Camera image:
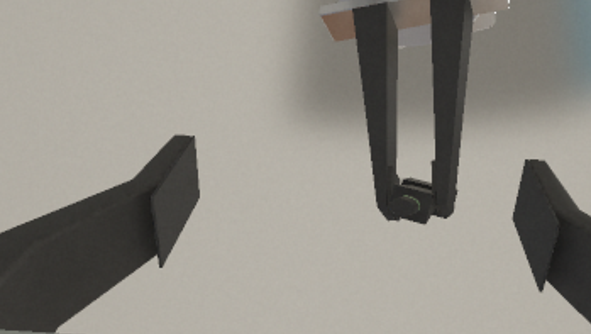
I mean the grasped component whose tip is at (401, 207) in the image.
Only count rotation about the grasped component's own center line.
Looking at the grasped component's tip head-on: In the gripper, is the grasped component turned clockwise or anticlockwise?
clockwise

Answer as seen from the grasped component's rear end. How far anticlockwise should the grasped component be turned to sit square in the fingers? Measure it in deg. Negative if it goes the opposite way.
-21

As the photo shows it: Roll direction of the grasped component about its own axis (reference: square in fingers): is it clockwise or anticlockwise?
clockwise
